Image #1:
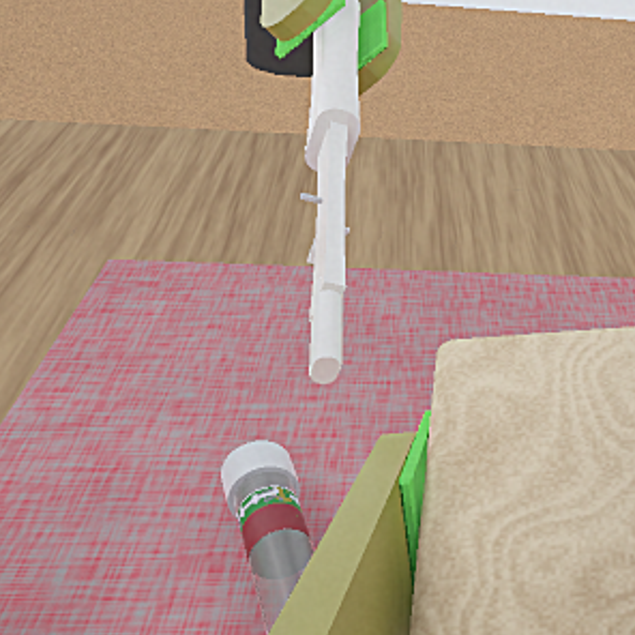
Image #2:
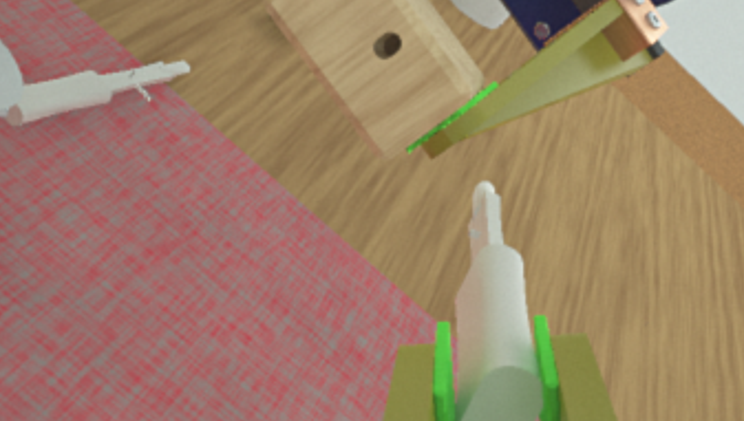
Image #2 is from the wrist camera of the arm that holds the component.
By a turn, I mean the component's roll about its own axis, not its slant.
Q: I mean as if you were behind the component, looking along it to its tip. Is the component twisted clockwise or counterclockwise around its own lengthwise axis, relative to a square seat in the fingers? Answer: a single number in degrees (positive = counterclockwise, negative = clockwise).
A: -29
